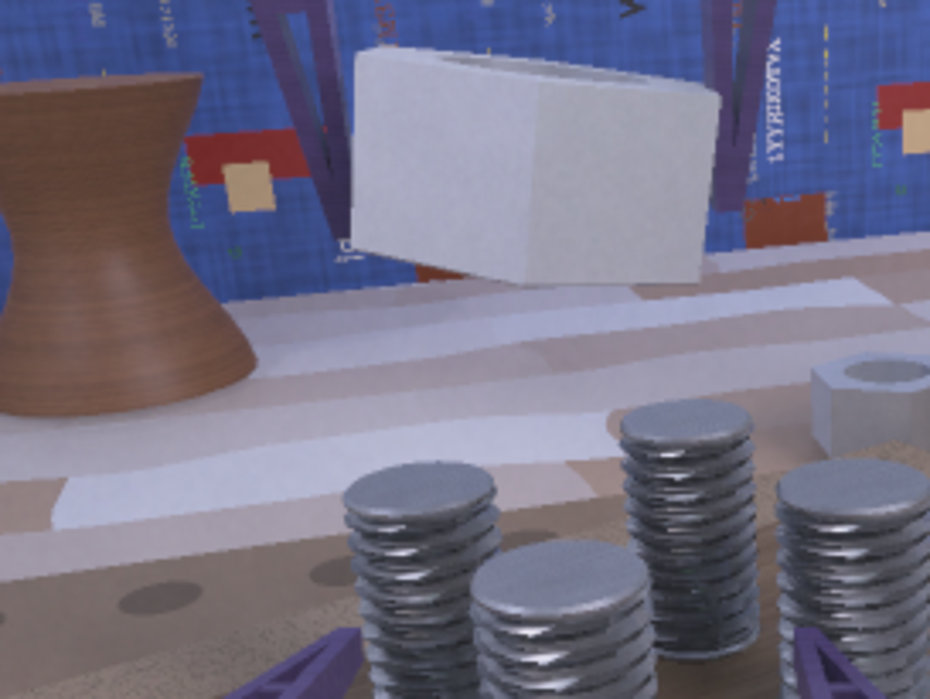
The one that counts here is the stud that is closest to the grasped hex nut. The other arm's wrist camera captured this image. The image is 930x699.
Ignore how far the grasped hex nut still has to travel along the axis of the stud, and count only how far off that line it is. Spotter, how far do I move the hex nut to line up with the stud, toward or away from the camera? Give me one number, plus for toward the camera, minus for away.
+2.1 mm
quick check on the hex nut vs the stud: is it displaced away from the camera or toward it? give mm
away from the camera, 2.1 mm
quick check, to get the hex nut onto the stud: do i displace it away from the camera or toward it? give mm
toward the camera, 2.1 mm
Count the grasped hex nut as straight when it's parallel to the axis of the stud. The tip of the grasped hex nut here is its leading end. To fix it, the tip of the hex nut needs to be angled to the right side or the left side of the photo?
It needs to be angled to the right side.
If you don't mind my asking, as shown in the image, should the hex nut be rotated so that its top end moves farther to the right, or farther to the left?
Its top end should move 9° farther to the left.
